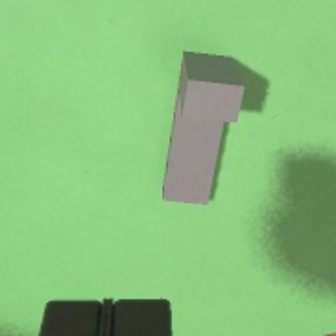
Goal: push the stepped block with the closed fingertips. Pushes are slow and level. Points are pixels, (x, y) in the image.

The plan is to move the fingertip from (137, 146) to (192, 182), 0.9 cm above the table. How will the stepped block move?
It slides, and turns counterclockwise by about 30° (seen from above).
